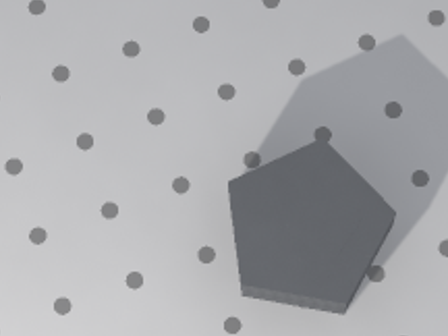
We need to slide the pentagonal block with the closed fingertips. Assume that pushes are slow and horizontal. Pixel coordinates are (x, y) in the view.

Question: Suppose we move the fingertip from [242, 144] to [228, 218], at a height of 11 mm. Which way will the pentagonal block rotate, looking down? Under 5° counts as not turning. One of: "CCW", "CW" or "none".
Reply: CCW
